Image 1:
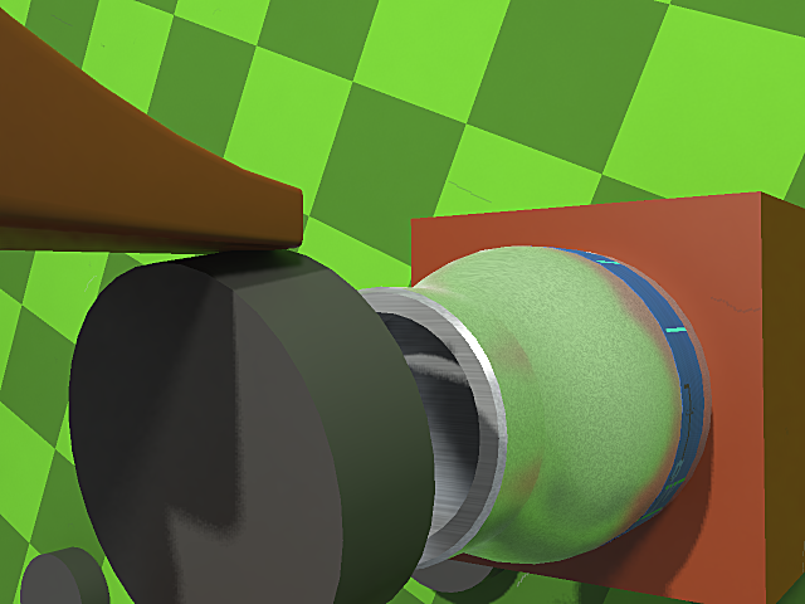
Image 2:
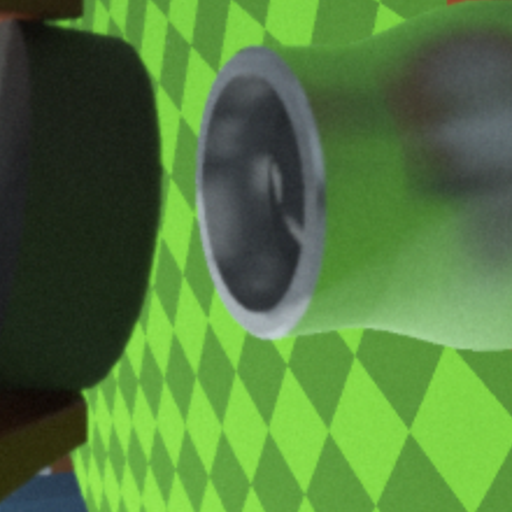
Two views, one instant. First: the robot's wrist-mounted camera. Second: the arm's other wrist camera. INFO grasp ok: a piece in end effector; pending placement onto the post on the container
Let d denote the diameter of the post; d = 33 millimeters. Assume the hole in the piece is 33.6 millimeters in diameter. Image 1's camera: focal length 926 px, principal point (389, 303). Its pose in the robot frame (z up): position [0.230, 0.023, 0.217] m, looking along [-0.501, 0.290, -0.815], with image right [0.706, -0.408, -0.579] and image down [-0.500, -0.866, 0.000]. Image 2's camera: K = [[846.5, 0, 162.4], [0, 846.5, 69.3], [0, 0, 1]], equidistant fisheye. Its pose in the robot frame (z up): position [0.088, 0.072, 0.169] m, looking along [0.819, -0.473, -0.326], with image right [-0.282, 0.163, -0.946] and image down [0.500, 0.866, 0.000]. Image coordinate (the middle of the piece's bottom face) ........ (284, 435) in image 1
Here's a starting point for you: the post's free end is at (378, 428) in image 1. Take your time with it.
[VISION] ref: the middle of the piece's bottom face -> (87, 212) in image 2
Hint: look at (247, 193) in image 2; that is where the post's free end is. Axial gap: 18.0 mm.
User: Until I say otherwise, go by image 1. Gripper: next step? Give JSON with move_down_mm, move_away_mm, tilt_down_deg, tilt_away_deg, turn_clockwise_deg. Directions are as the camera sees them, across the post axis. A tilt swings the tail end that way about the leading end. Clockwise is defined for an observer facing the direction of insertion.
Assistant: {"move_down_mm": 1.1, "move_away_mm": 1.8, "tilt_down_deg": -8, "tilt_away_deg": -7, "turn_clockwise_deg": 0}
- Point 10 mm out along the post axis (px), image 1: (323, 438)
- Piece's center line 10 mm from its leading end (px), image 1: (205, 465)
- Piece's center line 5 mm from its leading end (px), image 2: (42, 207)
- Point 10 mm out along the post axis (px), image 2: (162, 197)
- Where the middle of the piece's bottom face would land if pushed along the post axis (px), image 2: (241, 203)
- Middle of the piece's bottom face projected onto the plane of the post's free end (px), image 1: (389, 417)

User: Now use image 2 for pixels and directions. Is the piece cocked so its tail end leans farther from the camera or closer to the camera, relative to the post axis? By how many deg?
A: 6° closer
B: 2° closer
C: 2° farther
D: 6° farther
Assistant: A

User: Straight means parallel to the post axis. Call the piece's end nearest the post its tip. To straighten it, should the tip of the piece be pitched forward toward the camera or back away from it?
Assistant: The tip should be pitched forward toward the camera.
